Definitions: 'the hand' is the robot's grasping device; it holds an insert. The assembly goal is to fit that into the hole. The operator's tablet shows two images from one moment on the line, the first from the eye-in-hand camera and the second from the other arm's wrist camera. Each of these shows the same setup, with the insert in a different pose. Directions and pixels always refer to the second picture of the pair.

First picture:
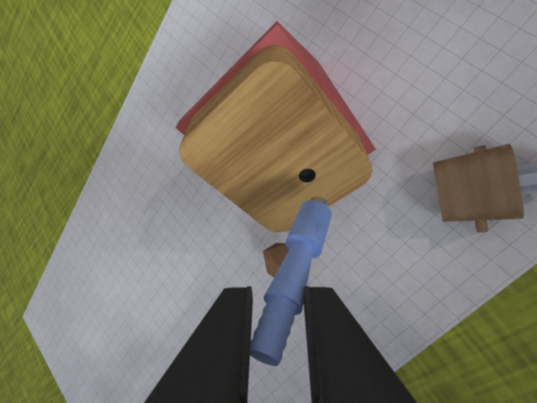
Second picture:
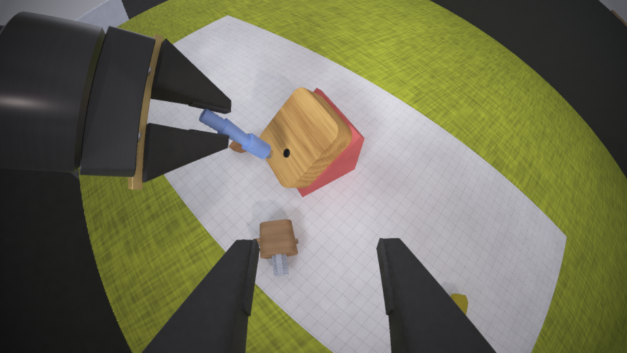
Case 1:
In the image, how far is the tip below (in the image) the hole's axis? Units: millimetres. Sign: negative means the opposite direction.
+3.0
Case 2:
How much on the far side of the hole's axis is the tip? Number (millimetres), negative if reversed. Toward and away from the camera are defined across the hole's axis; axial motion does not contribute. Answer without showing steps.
-0.5
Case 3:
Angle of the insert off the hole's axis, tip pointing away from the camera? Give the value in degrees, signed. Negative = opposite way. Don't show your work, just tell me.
-10
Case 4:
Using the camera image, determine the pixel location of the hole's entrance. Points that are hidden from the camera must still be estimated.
(286, 153)
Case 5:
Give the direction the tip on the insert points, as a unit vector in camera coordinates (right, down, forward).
[0.63, 0.39, 0.67]
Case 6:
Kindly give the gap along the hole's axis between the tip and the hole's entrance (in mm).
18.0

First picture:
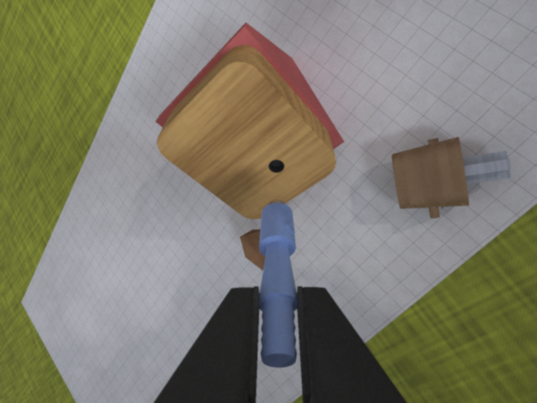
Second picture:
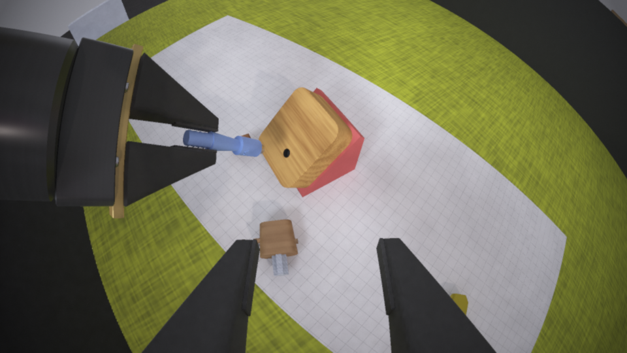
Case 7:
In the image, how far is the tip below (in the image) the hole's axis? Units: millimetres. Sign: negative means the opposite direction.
0.0
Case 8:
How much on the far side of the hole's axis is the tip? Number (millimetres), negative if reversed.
0.0
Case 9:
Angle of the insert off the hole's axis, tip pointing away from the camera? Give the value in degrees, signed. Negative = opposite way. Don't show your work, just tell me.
0
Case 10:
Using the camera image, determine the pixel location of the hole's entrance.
(286, 153)
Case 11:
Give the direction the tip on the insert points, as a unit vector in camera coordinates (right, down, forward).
[0.59, 0.05, 0.81]
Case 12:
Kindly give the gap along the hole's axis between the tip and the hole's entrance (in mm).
27.2

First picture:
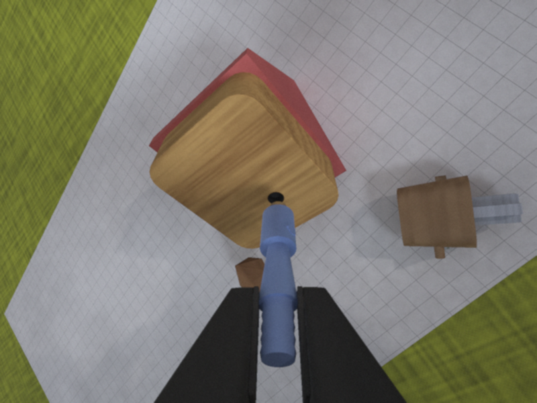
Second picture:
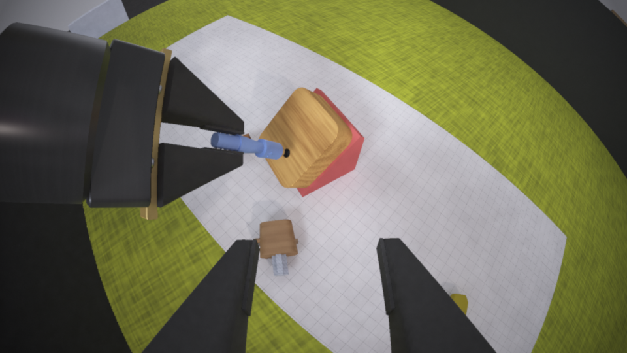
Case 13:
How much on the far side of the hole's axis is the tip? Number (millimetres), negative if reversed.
-5.3
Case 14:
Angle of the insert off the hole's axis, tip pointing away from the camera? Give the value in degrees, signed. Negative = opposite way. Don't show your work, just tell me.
+1
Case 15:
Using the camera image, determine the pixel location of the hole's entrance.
(286, 153)
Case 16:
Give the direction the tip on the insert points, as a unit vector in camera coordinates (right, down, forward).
[0.57, 0.06, 0.82]
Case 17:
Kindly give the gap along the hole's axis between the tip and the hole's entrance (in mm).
11.8

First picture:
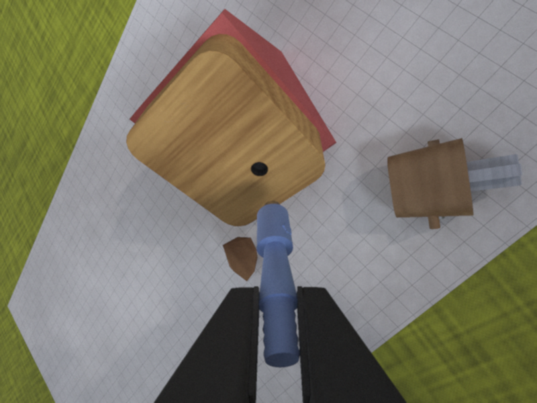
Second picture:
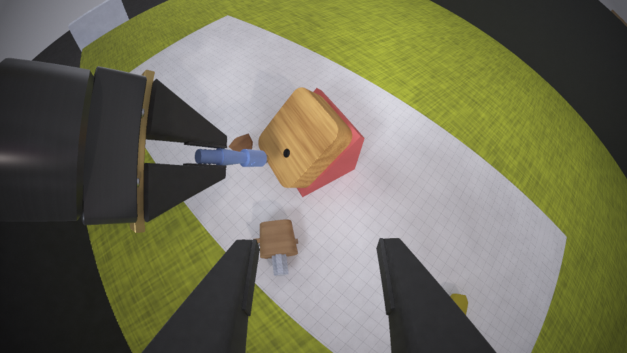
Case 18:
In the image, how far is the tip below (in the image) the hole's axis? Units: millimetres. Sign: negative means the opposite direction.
+6.6
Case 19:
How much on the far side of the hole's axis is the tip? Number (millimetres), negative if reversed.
+6.9
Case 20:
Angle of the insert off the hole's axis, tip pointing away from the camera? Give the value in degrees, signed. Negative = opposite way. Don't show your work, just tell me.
+1
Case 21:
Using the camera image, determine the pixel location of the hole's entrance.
(286, 153)
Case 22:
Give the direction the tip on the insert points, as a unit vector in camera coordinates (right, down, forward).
[0.58, -0.01, 0.81]
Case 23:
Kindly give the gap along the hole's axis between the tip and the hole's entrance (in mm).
14.8
